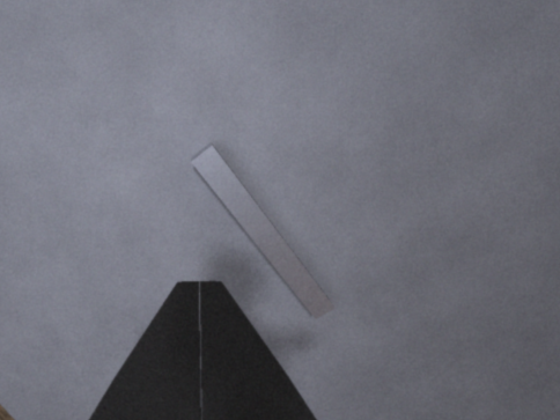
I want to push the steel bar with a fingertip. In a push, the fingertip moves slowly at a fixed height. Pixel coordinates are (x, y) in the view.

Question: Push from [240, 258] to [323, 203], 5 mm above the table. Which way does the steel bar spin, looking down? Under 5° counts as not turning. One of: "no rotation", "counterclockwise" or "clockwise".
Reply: counterclockwise
